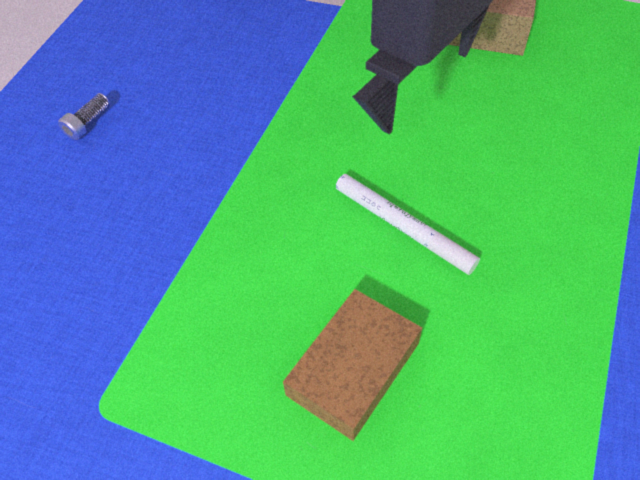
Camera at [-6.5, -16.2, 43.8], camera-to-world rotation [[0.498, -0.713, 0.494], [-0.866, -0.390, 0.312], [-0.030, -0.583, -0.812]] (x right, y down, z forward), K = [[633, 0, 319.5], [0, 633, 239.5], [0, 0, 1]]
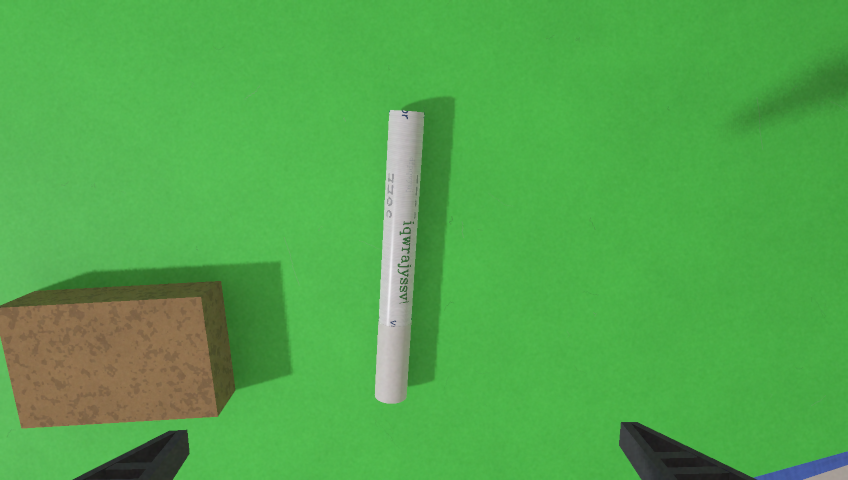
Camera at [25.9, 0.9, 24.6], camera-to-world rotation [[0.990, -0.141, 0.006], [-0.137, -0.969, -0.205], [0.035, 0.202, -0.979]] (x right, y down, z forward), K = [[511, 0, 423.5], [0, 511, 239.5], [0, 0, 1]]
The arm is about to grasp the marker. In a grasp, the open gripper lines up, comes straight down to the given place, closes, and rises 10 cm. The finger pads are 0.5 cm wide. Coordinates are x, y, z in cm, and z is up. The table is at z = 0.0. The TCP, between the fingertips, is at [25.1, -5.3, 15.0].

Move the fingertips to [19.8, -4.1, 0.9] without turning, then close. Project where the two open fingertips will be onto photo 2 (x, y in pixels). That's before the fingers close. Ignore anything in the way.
[197, 259] and [388, 258]

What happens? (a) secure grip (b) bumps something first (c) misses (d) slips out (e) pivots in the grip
b

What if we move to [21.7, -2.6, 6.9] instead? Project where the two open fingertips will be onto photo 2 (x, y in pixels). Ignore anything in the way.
[172, 249] and [429, 248]

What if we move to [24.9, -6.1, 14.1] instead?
[206, 452] and [597, 444]

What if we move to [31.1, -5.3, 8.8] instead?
[451, 304] and [721, 301]

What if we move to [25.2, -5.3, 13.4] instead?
[224, 399] and [598, 393]

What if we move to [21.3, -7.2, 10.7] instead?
[139, 431] and [442, 426]

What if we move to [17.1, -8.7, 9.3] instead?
[43, 466] and [319, 460]

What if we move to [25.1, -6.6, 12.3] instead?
[242, 425] and [581, 419]
